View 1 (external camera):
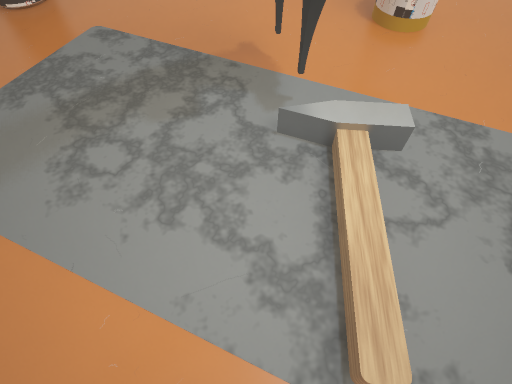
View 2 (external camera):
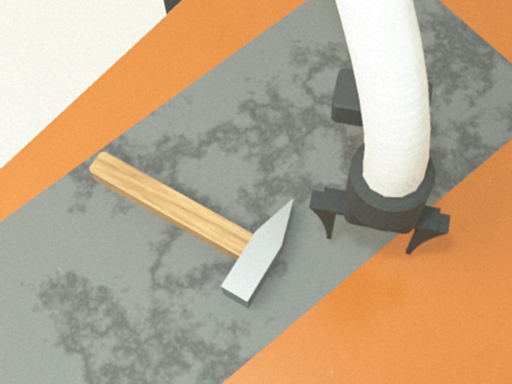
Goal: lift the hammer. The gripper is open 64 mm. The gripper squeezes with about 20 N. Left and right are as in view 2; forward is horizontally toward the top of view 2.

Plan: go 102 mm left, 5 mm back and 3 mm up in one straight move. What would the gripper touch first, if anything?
Nothing
